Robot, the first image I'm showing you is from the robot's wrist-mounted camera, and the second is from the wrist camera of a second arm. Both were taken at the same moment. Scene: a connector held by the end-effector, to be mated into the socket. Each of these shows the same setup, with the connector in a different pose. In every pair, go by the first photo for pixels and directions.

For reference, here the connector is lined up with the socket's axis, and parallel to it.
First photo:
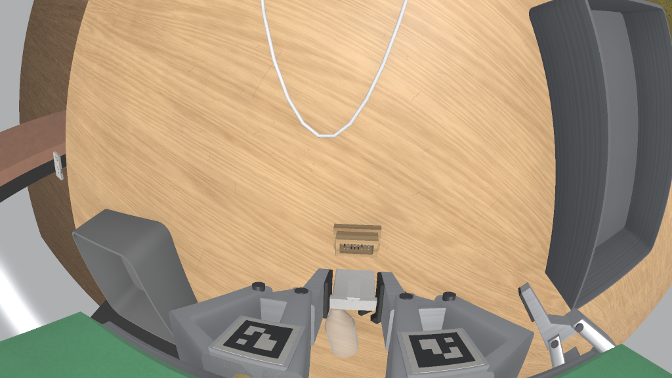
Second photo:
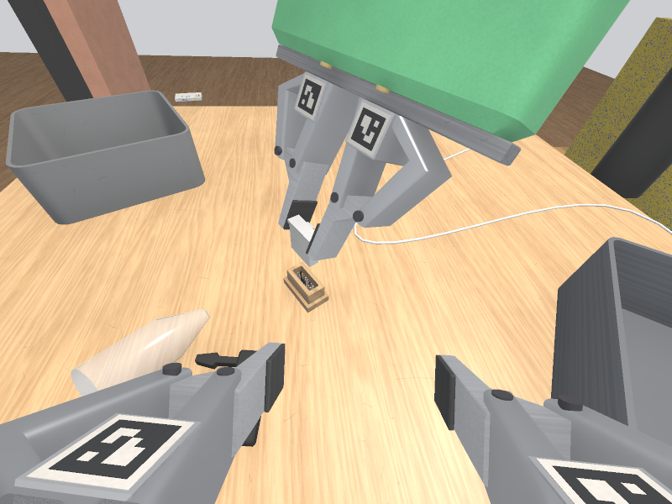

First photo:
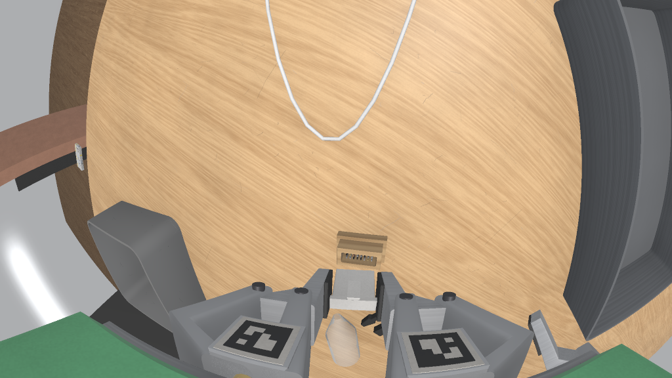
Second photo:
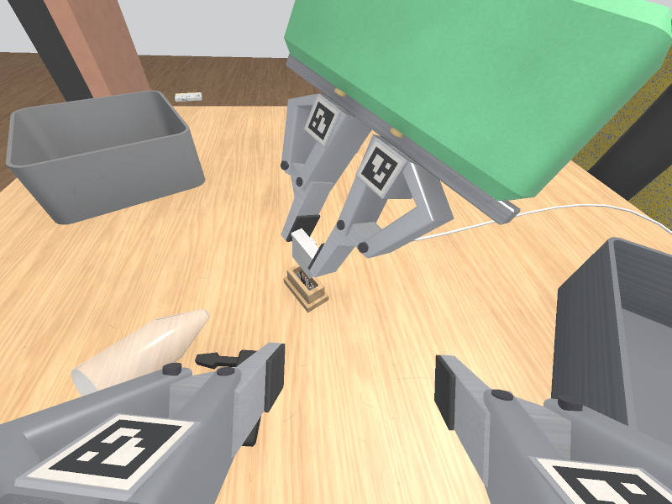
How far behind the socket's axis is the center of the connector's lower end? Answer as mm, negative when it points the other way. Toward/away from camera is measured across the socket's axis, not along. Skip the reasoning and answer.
-0.1
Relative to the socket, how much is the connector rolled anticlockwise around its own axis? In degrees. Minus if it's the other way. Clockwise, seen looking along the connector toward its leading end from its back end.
0
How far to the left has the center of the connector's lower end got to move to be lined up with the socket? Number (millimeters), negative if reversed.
0.0
